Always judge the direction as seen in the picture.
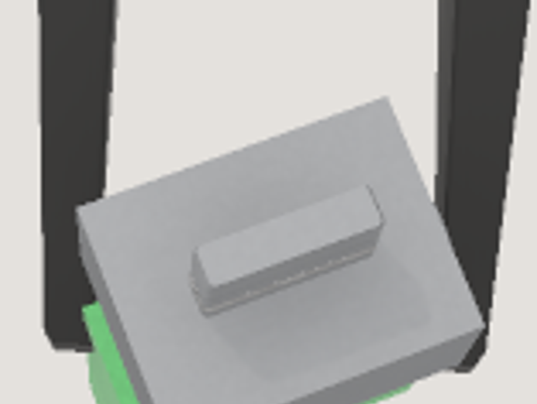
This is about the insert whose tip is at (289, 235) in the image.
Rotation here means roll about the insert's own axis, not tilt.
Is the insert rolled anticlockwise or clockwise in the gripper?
anticlockwise
